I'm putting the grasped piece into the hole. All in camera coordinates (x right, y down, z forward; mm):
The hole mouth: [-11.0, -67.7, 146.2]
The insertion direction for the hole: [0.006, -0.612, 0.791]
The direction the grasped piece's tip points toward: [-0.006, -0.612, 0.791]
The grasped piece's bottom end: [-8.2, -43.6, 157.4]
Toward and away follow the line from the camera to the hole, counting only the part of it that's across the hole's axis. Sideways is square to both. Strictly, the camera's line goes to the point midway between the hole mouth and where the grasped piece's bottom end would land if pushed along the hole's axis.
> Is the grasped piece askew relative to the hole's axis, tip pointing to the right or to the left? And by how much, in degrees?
1 deg left
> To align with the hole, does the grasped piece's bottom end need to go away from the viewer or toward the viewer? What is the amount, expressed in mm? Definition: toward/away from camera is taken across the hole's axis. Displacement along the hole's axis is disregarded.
24.8 mm toward
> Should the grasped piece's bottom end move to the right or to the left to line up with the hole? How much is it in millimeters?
8.3 mm left
